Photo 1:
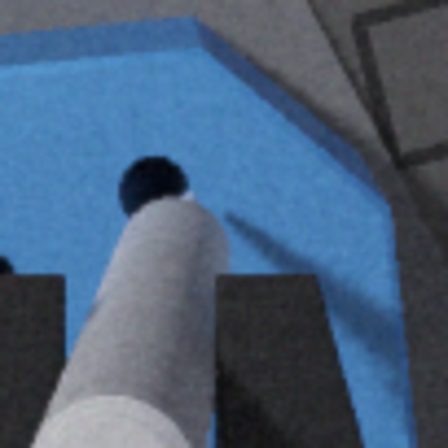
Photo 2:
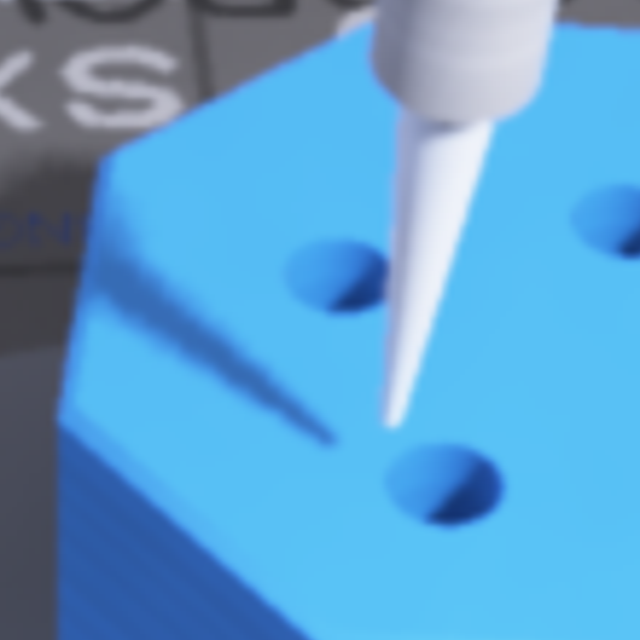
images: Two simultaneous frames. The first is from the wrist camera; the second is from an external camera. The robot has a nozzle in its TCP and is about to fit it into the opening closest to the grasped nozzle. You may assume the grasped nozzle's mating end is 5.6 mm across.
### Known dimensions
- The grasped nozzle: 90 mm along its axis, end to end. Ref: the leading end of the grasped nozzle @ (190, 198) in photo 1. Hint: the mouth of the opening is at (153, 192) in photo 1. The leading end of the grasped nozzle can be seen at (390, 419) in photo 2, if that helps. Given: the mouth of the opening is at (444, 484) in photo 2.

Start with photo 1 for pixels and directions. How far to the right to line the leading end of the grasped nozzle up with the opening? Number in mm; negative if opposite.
-3.5

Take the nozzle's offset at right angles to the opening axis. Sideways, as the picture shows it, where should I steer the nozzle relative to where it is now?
Further left

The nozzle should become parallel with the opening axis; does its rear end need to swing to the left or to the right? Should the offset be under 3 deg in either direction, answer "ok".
Right

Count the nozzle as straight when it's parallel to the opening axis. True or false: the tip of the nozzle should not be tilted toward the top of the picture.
False

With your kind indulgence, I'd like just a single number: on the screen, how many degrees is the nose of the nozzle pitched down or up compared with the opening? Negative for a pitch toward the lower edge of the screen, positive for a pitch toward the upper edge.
-2°
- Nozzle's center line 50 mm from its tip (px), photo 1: (158, 317)
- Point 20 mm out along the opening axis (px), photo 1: (155, 238)
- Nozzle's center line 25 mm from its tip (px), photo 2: (446, 106)
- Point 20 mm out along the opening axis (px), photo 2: (468, 232)
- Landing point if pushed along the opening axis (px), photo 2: (385, 481)
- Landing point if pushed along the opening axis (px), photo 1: (188, 187)
